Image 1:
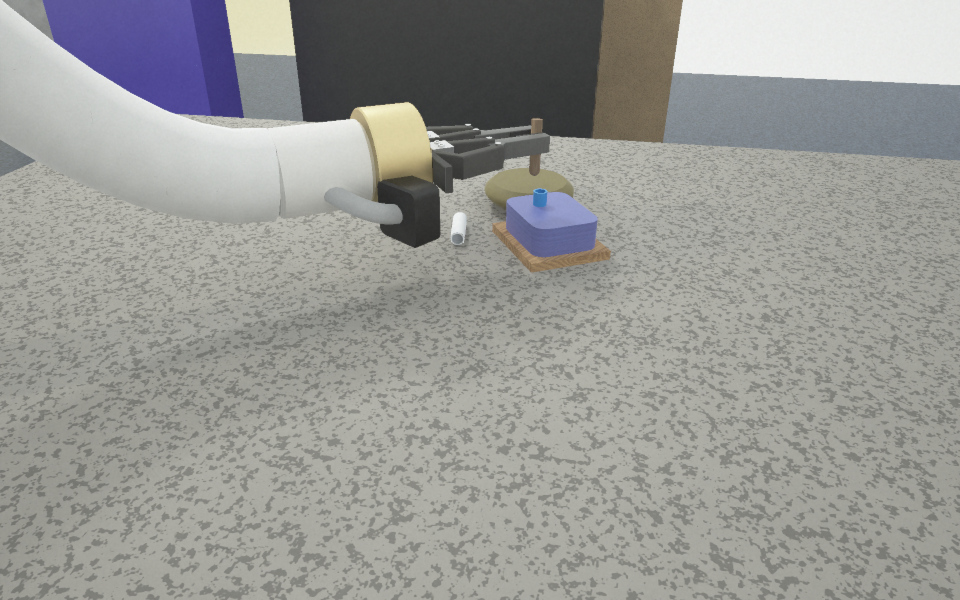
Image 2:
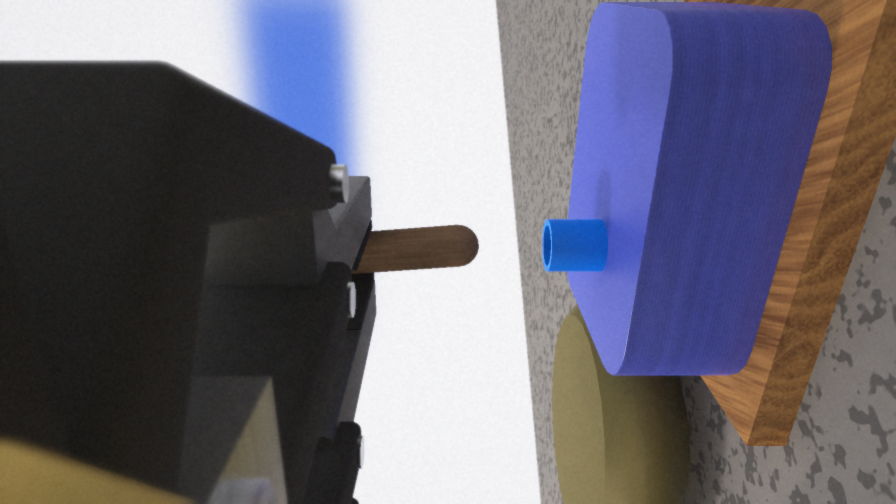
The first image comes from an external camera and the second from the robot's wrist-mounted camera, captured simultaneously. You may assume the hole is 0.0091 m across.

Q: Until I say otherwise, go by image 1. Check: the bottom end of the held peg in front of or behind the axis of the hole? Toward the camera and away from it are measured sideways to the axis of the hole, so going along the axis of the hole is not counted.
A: in front

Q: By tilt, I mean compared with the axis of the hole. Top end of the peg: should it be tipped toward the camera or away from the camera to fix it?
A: toward

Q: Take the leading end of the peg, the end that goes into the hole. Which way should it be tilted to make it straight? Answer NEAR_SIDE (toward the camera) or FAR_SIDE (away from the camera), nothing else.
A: FAR_SIDE
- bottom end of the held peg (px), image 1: [534, 175]
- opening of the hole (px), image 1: [540, 191]
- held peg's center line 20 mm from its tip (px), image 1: [535, 151]
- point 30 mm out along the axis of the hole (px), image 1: [542, 156]
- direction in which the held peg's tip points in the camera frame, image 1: [-0.02, 0.92, 0.39]
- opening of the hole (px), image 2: [546, 245]
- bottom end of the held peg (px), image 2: [478, 244]
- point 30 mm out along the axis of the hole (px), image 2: [412, 245]
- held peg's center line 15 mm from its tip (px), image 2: [407, 249]
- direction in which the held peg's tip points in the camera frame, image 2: [0.99, -0.07, -0.09]
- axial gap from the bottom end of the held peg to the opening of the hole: 16 mm
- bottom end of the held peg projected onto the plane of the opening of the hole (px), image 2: [555, 244]
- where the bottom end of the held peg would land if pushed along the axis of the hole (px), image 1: [533, 194]
